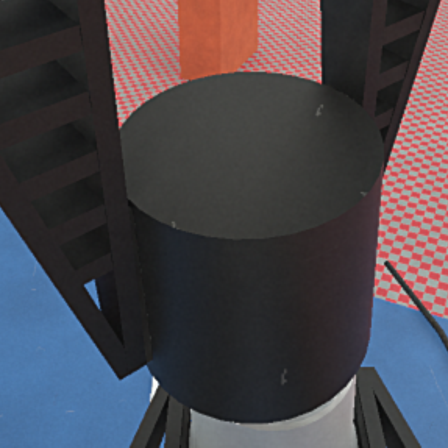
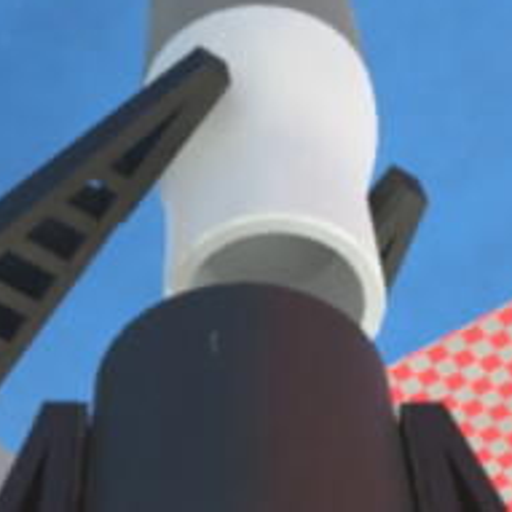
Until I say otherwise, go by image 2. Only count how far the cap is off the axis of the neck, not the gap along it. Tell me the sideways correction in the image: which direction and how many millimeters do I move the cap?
Right, 3.8 mm
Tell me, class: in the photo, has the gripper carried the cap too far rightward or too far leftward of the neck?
It has carried it too far leftward.
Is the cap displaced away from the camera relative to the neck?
Yes
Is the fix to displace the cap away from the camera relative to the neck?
No
